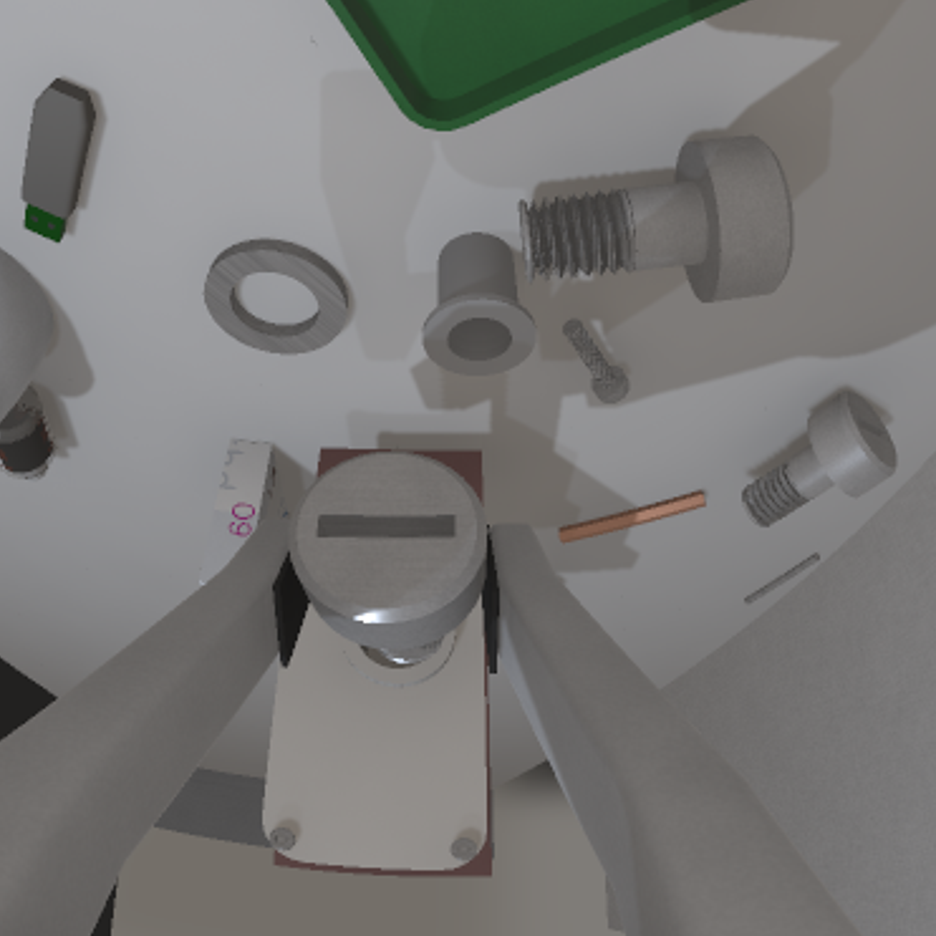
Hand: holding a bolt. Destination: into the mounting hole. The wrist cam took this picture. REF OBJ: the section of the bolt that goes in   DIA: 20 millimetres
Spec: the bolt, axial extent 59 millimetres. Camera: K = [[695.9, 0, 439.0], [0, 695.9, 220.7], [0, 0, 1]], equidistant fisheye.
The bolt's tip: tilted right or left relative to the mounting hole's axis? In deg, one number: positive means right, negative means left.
2
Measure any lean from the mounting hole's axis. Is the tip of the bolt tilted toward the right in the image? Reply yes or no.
yes
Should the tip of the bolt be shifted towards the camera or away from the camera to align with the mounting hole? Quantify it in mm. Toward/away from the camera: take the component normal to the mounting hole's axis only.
Away, 1.1 mm
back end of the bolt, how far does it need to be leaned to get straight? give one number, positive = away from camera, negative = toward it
-2°
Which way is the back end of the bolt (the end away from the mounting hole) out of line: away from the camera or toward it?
Away from the camera
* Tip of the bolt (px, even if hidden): (408, 630)
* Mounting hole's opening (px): (397, 631)
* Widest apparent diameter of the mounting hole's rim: 82 px
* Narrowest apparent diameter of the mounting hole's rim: 73 px
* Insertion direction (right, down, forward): [0.00, 0.79, 0.62]
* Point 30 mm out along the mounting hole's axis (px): (391, 591)
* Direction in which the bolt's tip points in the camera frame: [0.03, 0.80, 0.60]
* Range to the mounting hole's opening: 19.2 cm
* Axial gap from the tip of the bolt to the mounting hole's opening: 3.1 mm
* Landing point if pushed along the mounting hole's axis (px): (408, 633)
